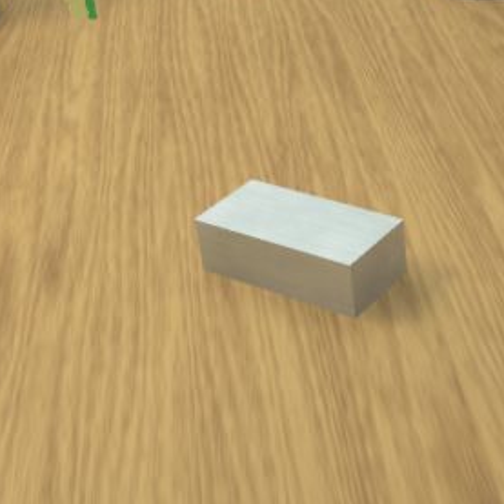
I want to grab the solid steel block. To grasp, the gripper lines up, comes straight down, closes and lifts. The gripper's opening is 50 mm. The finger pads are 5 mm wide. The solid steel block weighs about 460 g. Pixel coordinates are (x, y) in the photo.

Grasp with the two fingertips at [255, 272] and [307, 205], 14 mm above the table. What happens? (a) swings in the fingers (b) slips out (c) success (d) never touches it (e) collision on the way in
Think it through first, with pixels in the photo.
Way in: clear.
The fingers overlap it by 9 mm from their tips.
Width at the pads: 36 mm
Once gripped, the pads press on it about 15° from head-on.
Weight: about 460 g
Center of mass: [301, 245], 8 mm horizontally from the middle of where it's gripped
The pads can hold that.
Answer: c
